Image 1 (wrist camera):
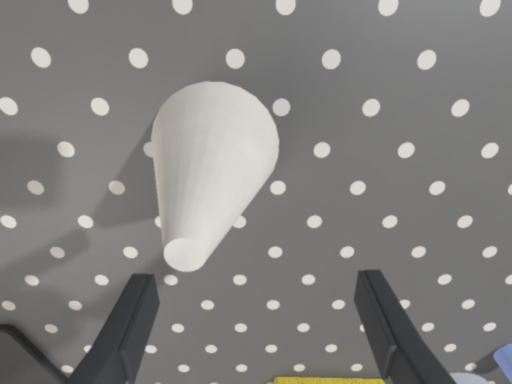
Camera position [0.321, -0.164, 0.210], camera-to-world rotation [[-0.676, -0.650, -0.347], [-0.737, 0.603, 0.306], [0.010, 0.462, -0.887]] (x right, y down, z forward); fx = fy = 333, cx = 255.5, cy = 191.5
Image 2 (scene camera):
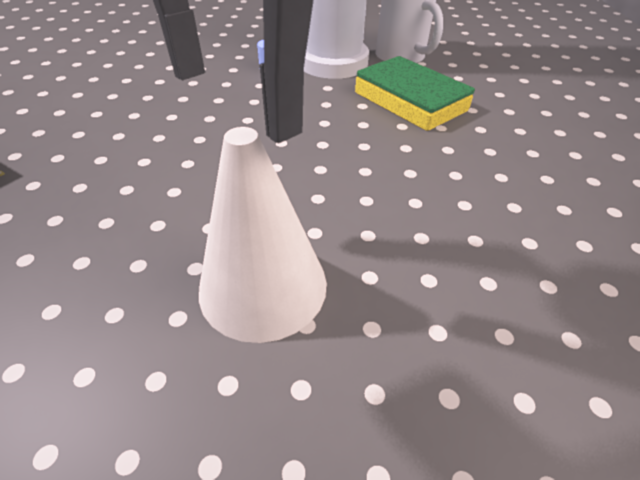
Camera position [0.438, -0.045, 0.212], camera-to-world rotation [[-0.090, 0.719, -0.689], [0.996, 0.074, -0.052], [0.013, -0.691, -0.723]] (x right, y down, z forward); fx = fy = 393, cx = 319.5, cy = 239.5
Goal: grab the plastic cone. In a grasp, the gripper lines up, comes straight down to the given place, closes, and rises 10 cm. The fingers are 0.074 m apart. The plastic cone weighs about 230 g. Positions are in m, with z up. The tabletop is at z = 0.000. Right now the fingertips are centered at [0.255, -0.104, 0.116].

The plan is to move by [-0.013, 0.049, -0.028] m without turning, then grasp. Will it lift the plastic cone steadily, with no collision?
No.
